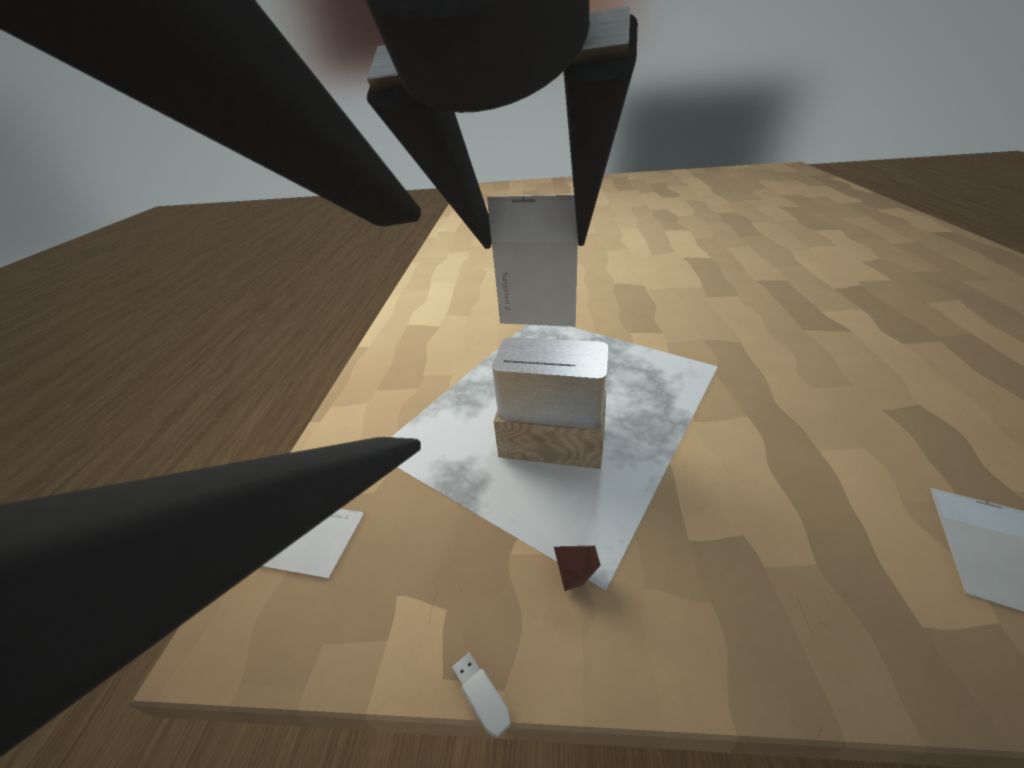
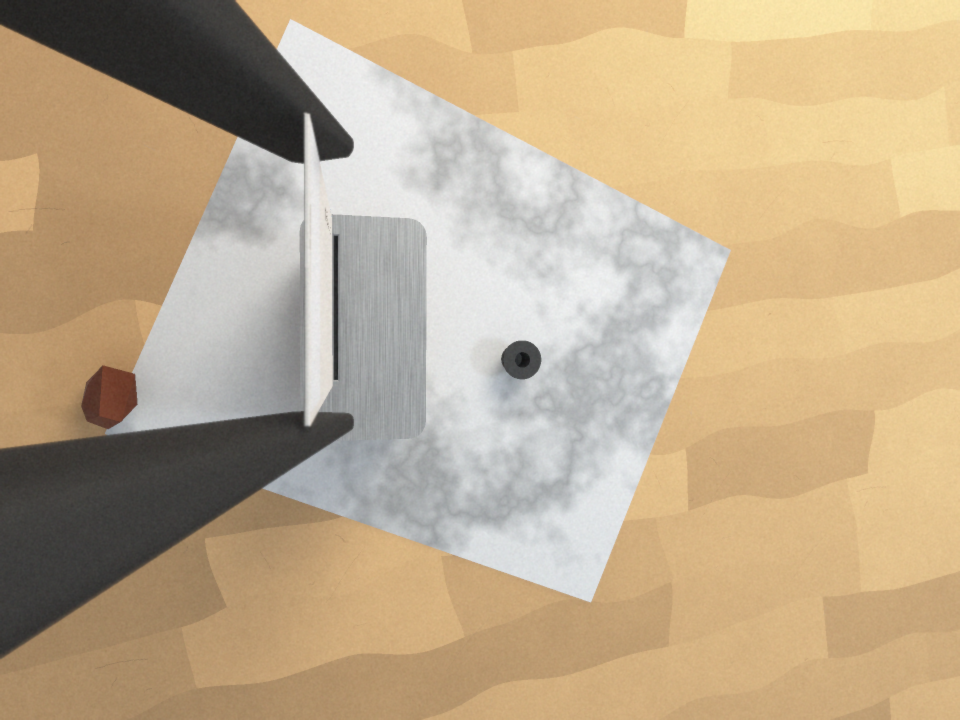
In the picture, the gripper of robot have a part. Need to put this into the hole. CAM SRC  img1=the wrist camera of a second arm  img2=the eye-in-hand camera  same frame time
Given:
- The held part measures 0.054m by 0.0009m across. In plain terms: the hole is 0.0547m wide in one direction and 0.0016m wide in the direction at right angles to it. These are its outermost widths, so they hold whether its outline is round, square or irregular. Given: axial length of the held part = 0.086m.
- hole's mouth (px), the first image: (538, 363)
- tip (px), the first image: (537, 325)
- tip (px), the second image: (330, 302)

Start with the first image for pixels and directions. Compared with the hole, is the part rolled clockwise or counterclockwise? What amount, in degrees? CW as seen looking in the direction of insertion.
0°
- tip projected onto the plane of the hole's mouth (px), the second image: (335, 308)
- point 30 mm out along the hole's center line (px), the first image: (537, 329)
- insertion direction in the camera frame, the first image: [0.07, 0.78, 0.62]
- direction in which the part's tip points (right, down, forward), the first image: [0.07, 0.78, 0.62]
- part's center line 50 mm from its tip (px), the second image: (320, 289)
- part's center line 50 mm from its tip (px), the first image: (534, 256)
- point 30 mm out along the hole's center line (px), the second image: (331, 303)
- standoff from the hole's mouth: 33.5 mm

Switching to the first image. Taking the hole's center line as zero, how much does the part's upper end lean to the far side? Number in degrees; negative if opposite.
0
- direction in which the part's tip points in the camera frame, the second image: [-0.21, -0.04, 0.98]
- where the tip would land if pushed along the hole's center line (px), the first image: (538, 363)

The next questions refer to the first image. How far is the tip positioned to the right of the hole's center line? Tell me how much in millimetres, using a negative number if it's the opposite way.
0.0
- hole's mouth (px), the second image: (335, 308)
